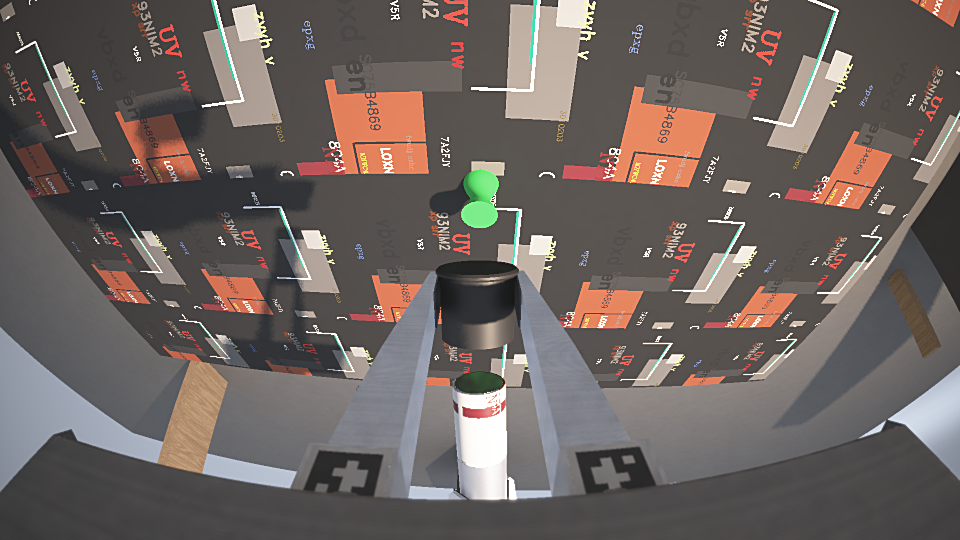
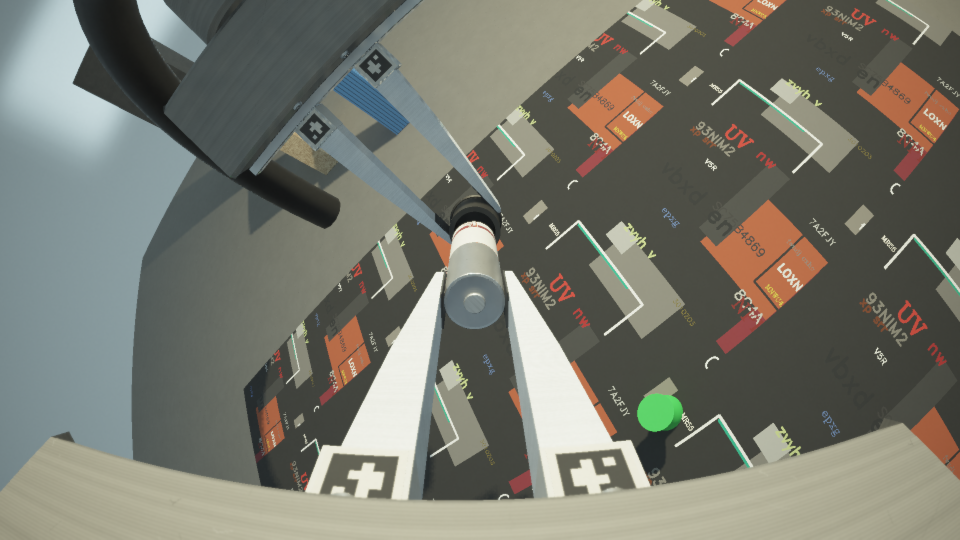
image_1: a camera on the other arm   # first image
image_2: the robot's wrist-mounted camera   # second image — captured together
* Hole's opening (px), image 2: [474, 231]
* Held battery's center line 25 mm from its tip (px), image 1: [480, 435]
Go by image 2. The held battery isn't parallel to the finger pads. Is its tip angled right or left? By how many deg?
0°
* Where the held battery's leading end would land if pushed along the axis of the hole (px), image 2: [474, 231]
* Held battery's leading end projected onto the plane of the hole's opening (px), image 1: [478, 336]
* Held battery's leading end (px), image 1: [478, 382]
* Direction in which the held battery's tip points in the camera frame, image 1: [-0.04, -0.98, -0.22]
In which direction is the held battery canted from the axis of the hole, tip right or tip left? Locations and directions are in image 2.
Left
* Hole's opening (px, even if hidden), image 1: [477, 336]
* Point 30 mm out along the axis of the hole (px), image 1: [478, 406]
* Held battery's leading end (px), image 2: [473, 242]
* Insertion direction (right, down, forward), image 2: [0.02, -0.35, 0.94]
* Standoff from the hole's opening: 19 mm
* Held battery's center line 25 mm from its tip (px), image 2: [473, 259]
